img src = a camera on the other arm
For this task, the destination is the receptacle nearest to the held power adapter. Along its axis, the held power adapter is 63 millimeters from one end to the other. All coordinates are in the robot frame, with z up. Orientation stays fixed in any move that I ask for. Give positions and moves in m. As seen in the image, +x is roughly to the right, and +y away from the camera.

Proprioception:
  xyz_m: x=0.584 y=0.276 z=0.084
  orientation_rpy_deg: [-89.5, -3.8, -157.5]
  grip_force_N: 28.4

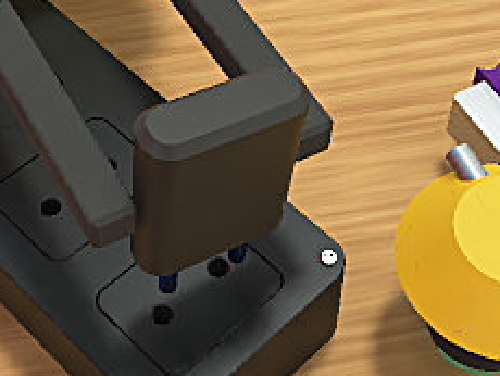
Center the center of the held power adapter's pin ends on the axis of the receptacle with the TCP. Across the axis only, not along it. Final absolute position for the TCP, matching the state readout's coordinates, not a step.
x=0.581 y=0.277 z=0.084
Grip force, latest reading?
28.4 N
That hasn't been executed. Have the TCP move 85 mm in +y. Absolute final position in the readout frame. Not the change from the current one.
x=0.584 y=0.361 z=0.084
